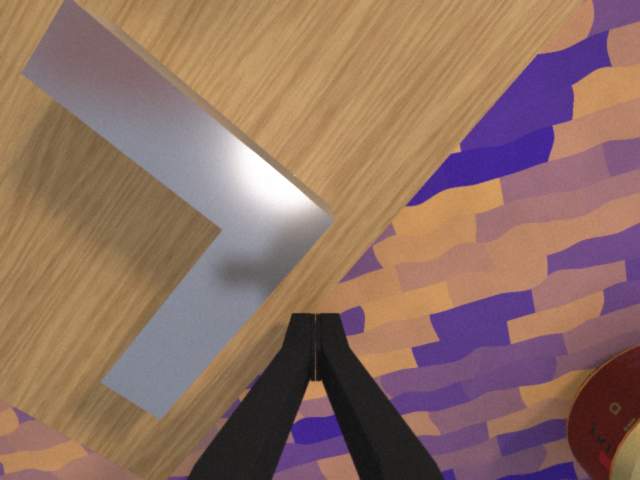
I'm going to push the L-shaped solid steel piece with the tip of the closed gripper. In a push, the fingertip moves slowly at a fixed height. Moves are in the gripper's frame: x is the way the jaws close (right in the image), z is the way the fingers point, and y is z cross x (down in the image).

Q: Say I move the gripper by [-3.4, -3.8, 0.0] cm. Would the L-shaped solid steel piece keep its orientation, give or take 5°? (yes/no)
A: yes
